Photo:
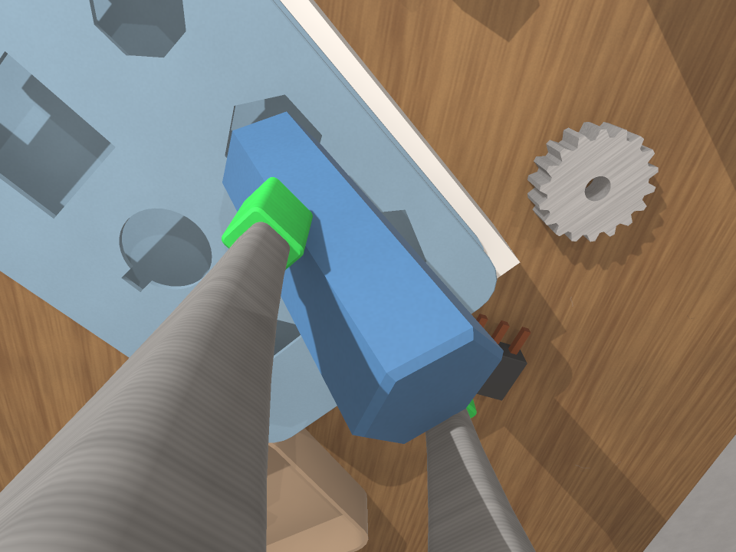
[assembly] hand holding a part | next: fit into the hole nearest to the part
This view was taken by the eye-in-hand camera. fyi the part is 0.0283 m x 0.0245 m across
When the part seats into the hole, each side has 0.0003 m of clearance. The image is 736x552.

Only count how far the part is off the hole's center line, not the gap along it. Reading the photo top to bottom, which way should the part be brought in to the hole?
Toward the top
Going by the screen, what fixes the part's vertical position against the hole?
Bring it higher
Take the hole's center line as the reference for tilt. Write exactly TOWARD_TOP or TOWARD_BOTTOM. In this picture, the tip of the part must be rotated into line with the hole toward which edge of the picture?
TOWARD_BOTTOM
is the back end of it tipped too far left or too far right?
right
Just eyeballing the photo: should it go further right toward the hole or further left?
It should go further left.
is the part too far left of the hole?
no
